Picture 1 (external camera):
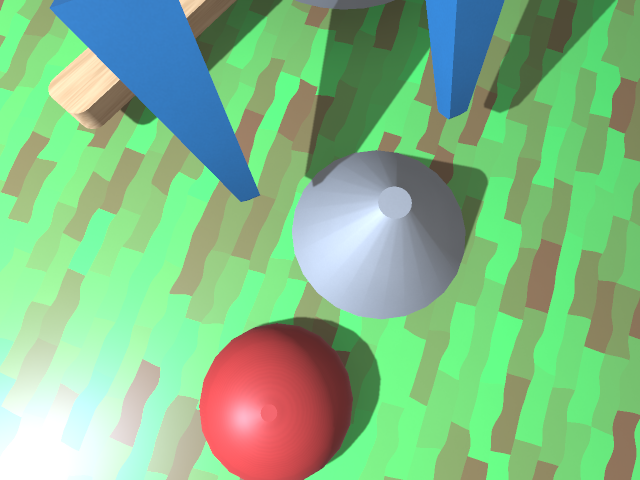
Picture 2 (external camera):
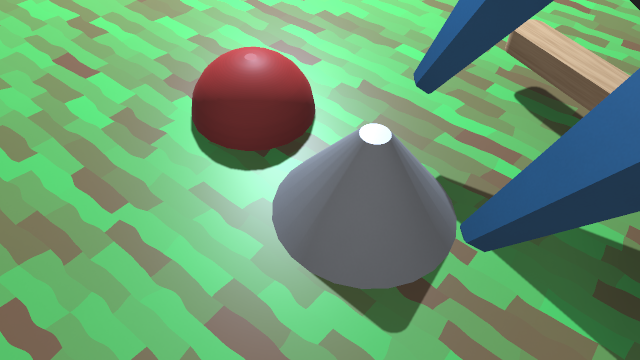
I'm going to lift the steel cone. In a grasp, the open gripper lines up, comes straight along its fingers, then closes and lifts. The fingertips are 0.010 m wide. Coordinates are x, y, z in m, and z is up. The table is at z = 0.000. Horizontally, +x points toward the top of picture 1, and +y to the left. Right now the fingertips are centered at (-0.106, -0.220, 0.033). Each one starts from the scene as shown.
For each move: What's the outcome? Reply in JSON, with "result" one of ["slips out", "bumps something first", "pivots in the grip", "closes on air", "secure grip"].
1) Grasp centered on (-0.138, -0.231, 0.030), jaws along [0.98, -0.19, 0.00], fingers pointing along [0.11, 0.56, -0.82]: {"result": "slips out"}
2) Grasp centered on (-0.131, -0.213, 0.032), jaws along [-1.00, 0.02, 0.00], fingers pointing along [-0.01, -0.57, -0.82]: {"result": "closes on air"}
